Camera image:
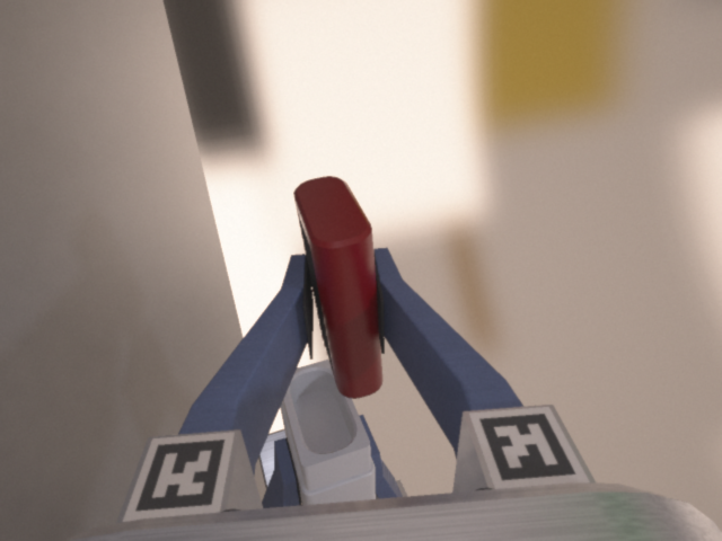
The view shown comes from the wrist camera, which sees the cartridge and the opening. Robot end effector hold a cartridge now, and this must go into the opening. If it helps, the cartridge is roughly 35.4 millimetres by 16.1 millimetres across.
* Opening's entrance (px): (320, 406)
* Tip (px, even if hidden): (351, 358)
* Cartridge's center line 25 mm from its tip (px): (344, 309)
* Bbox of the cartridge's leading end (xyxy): [325, 325, 378, 397]
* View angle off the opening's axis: 38°
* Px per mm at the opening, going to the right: 2.7
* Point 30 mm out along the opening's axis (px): (313, 348)
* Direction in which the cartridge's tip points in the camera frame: [0.09, 0.76, 0.64]
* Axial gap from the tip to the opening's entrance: 17.4 mm
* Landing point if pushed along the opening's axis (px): (352, 390)
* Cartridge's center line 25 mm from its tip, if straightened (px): (348, 305)
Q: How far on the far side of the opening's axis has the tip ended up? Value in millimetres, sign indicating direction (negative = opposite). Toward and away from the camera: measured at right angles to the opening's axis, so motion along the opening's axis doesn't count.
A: 5.9
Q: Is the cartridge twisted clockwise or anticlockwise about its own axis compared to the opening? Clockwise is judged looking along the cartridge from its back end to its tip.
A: Clockwise
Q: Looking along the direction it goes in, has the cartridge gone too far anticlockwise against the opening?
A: No
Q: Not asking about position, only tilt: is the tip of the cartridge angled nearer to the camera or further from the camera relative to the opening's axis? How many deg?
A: 5° further
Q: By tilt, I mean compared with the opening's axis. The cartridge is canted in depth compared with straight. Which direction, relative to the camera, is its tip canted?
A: Away from the camera
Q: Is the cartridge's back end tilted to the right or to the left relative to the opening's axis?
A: Left
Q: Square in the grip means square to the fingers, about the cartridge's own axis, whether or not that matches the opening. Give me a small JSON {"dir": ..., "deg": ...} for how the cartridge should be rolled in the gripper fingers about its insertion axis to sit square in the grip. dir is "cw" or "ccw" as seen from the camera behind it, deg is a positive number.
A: {"dir": "cw", "deg": 12}
